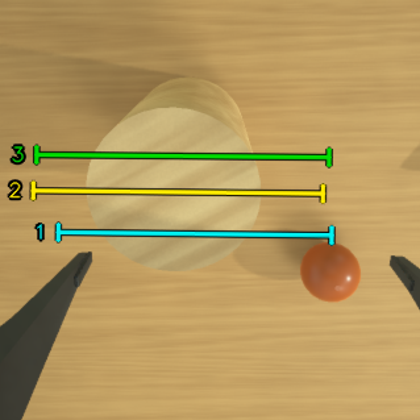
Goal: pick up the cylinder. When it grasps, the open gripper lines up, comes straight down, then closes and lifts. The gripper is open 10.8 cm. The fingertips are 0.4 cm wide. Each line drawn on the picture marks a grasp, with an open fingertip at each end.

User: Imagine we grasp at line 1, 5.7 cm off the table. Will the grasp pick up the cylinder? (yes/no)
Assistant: no
